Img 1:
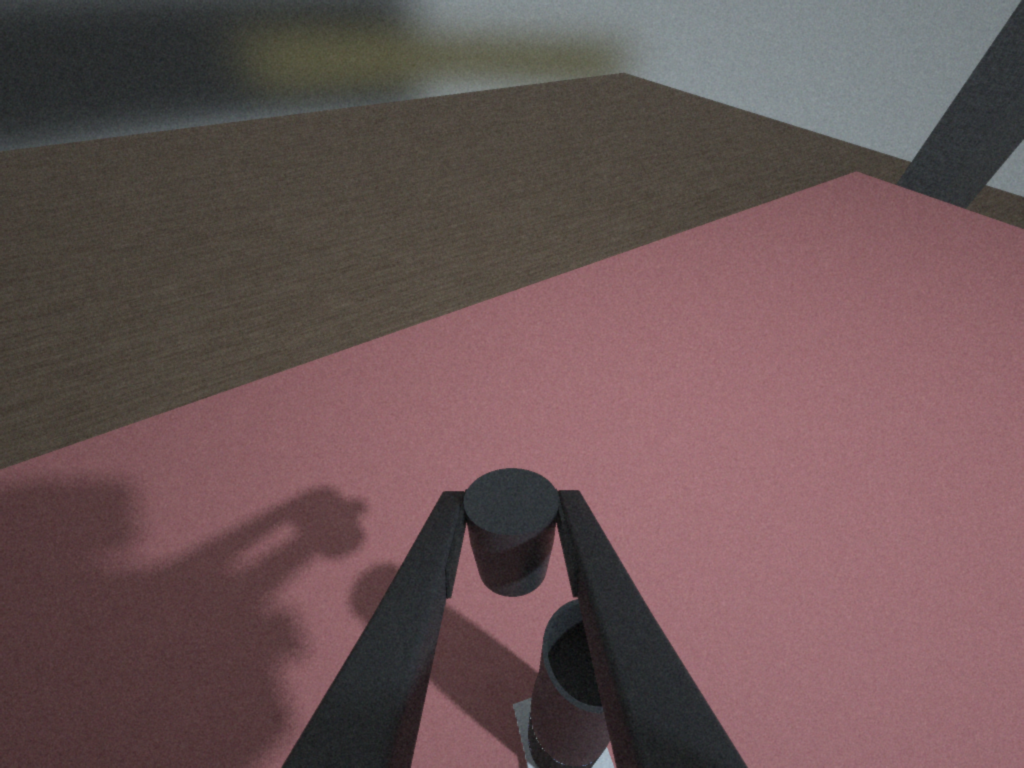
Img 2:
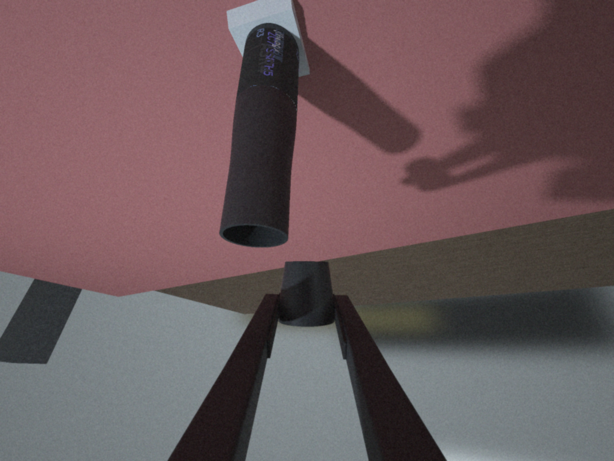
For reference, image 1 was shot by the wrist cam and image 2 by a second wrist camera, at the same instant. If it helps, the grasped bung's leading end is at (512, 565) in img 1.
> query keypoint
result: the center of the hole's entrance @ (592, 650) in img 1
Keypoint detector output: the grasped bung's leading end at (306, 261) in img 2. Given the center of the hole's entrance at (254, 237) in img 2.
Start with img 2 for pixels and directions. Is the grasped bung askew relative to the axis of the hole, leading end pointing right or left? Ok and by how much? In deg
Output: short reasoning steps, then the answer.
Leading end at (306, 261)
20 mm back along its center line: (306, 305)
If it were straight, that would be at (306, 306)
The difference has a component of 1.4 px right
At about 2.22 px/mm, that's 1.4 / 2.22 = 0.6 mm
Its rear end leans asin(0.6 / 20) = 2° that way, so its leading end points left
So: left, 2°
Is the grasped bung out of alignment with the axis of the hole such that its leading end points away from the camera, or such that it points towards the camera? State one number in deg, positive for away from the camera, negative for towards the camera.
-13
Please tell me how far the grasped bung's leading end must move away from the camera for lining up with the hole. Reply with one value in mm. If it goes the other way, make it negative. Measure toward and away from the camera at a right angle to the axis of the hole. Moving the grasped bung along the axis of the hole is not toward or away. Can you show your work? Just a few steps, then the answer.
Img 2: leading end at (306, 261), hole at (254, 237)
Img 1: leading end at (512, 565), hole at (592, 650)
Let g be the gap along the axis, d the offset away from img 2's camera, and s the offset to the right in img 2
s ≈ 22.9 mm
In img 2 it looks 9.4 mm out along the axis: 0.94 g + 0.34 d - 0.04 s = 9.4
In img 1 it looks 9.0 mm out along the axis: 0.33 g + 0.86 d - 0.39 s = 9.0
Solving: g = 4.0 mm, d = 19.3 mm
So: -19.3
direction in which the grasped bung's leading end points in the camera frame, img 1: [0.02, 0.89, 0.46]
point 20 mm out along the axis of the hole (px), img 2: (249, 288)
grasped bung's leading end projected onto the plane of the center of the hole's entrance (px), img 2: (306, 253)
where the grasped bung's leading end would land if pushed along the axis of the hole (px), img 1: (512, 572)
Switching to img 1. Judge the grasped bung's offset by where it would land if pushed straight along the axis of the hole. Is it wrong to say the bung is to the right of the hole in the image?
Yes
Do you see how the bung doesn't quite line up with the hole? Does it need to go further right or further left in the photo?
It needs to go further right.
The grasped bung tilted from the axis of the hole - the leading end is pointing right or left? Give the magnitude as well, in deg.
right, 4°
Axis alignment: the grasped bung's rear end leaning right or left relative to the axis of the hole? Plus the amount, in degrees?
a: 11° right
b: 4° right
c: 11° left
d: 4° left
d
